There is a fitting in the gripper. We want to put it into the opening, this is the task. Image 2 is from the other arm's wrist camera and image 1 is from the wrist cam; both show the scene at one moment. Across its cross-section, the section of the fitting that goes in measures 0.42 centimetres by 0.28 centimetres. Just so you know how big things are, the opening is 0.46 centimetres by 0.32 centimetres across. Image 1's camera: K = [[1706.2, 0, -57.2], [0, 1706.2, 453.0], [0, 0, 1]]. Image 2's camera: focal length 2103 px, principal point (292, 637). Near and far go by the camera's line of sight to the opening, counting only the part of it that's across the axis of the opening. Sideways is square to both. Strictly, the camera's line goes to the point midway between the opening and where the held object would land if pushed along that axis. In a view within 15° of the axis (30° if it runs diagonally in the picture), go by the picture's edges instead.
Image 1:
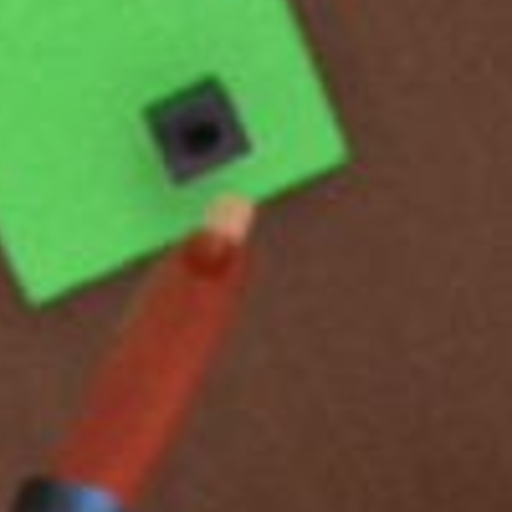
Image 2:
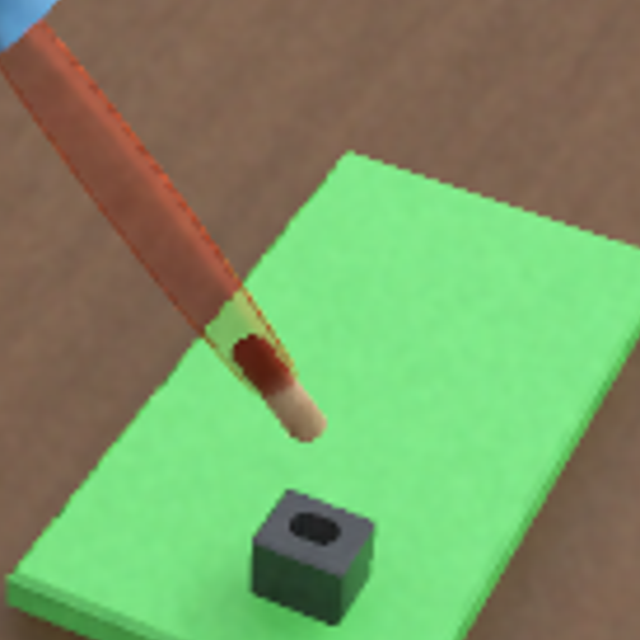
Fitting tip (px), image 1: (234, 207)
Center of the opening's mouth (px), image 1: (201, 139)
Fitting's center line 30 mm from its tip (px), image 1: (122, 427)
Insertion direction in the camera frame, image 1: [-0.02, -0.45, 0.89]
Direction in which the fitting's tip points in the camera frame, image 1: [0.41, -0.71, 0.56]
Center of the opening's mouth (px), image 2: (314, 528)
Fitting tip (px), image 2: (308, 428)
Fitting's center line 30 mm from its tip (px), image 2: (93, 140)
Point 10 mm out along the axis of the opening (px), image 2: (320, 444)
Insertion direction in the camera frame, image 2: [-0.04, 0.65, 0.76]
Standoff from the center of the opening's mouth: 14.0 mm
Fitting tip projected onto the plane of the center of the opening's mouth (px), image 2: (300, 548)
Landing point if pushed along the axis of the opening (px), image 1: (211, 162)
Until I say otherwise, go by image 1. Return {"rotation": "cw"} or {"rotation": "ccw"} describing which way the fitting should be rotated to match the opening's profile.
{"rotation": "ccw"}
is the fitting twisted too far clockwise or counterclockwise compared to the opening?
clockwise
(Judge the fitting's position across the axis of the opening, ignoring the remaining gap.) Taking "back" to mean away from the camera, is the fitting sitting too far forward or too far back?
too far back
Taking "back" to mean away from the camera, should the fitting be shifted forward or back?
forward
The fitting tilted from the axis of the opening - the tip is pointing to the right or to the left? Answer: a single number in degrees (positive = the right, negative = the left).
34
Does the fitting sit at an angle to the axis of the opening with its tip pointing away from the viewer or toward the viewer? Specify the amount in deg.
Toward, 8°
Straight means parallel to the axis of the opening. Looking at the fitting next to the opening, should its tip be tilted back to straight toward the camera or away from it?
Its tip should be tilted back away from the camera.
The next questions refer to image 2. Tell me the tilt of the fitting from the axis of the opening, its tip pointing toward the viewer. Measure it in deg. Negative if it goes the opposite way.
5
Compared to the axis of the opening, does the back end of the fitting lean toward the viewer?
No
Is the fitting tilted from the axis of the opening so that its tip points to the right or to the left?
Right
